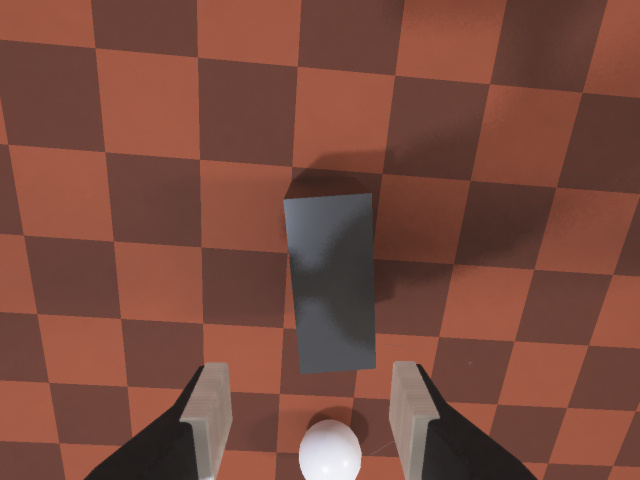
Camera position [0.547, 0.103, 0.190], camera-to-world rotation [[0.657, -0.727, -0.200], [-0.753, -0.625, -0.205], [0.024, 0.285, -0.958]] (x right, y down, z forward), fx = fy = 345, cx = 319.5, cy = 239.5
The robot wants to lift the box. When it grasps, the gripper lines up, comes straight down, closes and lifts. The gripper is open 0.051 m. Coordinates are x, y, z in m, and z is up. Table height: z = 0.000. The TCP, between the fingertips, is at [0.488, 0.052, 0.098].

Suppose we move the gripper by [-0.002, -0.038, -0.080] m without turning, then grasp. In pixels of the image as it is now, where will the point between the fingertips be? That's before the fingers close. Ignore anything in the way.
[359, 329]

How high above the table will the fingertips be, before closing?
0.018 m

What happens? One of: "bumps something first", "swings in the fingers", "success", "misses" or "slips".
bumps something first

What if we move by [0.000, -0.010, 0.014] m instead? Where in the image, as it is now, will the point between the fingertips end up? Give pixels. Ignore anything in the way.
[336, 442]

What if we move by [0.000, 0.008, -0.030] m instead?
[295, 328]

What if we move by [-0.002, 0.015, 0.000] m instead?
[271, 370]

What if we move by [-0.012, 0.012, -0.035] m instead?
[271, 335]

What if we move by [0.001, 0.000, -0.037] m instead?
[312, 328]

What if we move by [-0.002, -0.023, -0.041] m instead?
[347, 356]

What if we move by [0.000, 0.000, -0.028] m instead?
[311, 341]
